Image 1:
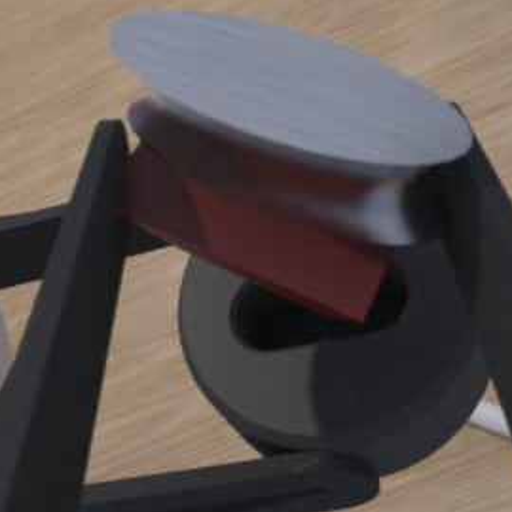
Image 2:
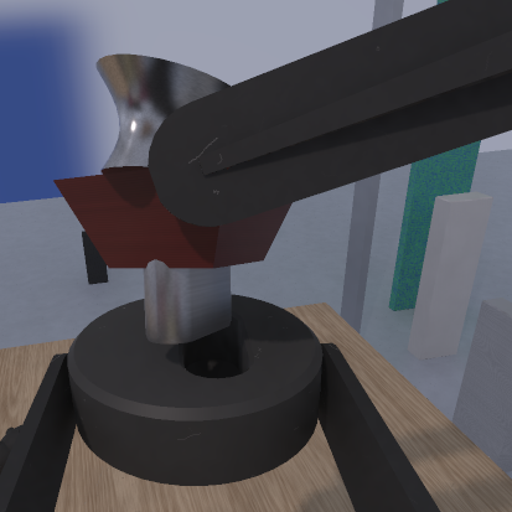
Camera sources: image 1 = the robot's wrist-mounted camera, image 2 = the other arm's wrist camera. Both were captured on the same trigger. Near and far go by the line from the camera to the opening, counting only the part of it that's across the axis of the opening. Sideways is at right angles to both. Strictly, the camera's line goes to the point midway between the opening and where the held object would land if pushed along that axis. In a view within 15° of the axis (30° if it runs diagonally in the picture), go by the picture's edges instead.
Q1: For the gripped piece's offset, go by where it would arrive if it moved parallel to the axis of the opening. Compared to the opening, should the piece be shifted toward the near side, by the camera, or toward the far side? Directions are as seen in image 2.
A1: Toward the far side, 5 mm.

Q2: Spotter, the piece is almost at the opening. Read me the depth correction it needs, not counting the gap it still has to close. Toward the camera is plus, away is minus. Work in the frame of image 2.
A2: -5 mm

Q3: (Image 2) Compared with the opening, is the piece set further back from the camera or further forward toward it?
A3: Further forward

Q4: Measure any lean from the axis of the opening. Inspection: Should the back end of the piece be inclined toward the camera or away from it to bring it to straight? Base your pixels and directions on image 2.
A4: The back end should be inclined 16° toward the camera.

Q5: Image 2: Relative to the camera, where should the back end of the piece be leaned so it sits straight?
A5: Toward the camera

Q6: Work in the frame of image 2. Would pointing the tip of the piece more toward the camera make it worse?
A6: Yes

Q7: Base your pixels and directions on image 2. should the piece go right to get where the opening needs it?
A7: yes
